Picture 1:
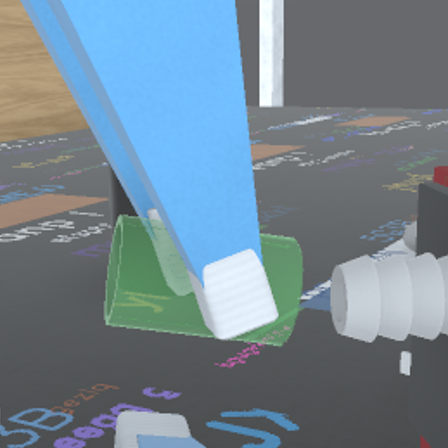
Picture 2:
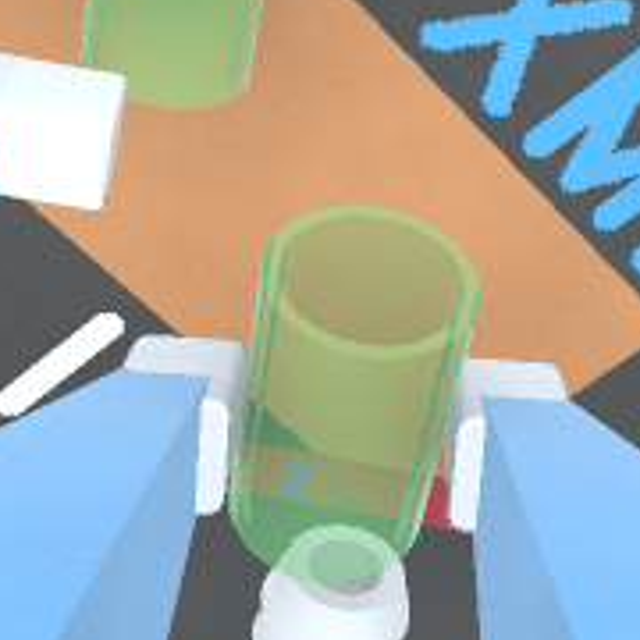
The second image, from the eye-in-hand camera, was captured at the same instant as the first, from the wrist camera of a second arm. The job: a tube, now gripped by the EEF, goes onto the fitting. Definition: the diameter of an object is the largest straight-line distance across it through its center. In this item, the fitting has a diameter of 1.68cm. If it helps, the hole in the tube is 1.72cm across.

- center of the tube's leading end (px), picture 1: (286, 291)
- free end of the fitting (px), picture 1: (338, 299)
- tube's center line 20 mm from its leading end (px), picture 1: (181, 278)
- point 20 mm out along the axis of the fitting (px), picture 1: (234, 304)
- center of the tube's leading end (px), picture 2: (325, 503)
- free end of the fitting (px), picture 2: (345, 566)
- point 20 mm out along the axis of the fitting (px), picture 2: (384, 424)
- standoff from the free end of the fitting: 10.9 mm
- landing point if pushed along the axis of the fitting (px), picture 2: (306, 580)
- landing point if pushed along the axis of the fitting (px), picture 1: (344, 289)

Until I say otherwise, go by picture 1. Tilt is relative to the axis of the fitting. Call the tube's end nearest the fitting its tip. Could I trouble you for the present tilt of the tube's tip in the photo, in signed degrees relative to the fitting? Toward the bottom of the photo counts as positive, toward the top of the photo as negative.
+9°

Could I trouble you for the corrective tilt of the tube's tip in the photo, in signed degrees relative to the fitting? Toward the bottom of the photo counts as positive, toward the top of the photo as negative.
-9°

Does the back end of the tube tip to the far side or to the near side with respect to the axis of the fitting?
near side

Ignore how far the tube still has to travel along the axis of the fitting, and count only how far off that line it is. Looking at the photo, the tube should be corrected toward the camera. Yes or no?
No

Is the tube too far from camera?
No

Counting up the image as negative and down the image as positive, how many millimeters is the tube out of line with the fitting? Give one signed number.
-2.0 mm

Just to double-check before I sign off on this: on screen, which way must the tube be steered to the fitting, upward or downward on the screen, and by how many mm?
Downward, 2.0 mm
